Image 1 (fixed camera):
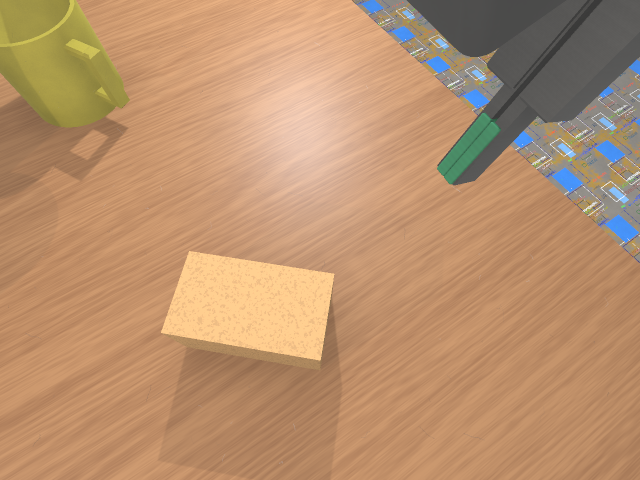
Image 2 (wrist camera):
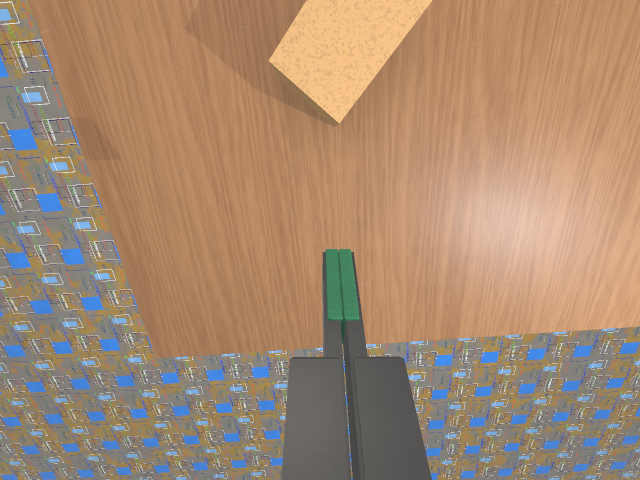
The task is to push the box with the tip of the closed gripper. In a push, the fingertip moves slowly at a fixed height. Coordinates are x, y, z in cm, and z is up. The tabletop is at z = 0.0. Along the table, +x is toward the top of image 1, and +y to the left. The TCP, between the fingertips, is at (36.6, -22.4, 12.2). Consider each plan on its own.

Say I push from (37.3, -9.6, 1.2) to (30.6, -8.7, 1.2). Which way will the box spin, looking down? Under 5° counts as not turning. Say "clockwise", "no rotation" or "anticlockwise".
anticlockwise

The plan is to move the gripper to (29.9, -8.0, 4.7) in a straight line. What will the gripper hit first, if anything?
The box

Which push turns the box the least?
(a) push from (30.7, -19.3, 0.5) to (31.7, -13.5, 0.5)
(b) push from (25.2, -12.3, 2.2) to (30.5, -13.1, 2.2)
(a)

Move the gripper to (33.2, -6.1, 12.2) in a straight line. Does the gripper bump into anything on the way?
No.
